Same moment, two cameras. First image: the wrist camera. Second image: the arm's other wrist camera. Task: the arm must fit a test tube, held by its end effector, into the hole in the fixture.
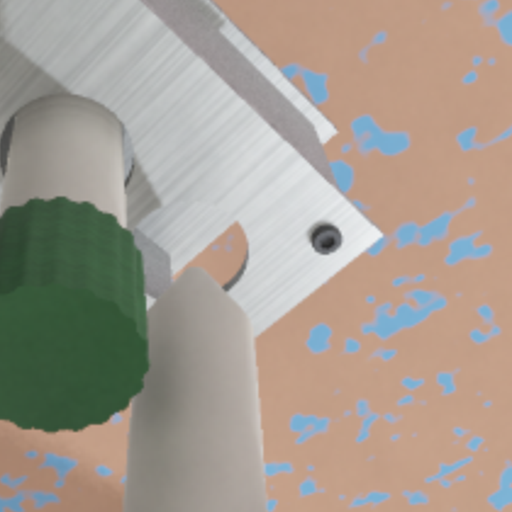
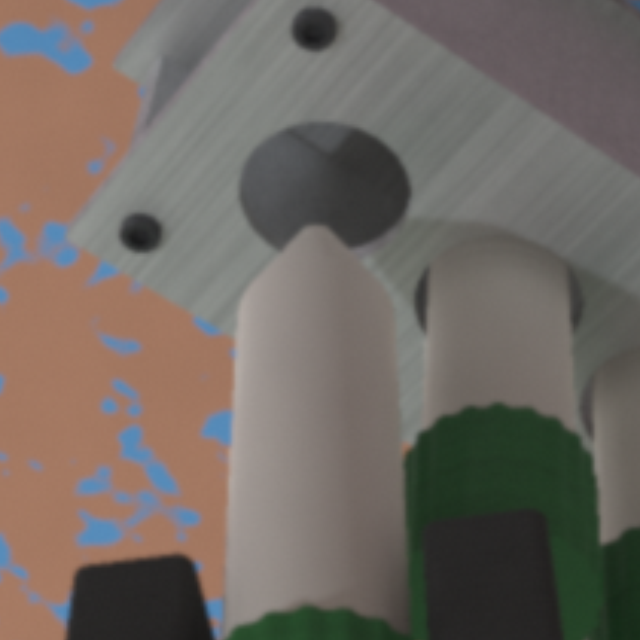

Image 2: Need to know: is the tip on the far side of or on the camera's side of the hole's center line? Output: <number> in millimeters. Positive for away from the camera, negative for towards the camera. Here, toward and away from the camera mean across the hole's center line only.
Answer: 0.9
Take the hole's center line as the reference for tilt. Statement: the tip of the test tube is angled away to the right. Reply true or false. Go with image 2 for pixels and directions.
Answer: false
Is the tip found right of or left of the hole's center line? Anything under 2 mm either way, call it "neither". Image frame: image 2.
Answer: neither
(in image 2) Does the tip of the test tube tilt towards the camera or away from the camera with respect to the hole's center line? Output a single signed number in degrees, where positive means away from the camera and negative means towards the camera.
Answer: 2
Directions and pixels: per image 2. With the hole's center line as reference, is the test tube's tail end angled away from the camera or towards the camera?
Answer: Towards
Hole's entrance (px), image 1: (187,255)
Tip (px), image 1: (195,277)
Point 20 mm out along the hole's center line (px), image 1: (199,347)
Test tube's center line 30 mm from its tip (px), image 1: (195,443)
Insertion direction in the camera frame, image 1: [-0.07, -0.64, 0.77]
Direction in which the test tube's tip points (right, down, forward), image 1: [0.00, -0.65, 0.76]
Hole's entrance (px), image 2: (325,194)
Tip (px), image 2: (316,240)
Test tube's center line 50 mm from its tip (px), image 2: (316,622)
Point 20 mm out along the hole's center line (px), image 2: (310,324)
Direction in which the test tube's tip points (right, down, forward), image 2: [0.00, -0.54, 0.84]
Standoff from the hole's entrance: 6.4 mm
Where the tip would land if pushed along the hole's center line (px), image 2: (321,201)
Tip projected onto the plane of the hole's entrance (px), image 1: (191,251)
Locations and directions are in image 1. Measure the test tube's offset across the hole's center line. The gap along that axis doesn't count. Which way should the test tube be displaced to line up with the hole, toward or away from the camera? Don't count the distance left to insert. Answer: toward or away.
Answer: away
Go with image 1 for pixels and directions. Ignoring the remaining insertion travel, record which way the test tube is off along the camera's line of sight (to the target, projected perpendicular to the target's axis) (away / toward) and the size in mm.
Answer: Toward, 0.7 mm
